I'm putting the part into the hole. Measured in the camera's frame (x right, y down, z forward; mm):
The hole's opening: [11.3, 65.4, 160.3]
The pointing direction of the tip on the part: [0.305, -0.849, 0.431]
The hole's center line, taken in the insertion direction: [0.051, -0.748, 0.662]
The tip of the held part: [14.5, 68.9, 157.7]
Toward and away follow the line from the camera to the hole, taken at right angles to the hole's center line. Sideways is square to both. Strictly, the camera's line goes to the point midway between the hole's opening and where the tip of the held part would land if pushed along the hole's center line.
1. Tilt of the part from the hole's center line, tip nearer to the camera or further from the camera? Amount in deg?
nearer, 13 deg
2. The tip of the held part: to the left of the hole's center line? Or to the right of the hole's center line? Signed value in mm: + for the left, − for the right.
-3.4
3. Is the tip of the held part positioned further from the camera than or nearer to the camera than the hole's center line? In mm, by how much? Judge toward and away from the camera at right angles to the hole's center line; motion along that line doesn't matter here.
further, 0.6 mm
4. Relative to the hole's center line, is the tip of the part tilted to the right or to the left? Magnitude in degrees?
right, 16 deg
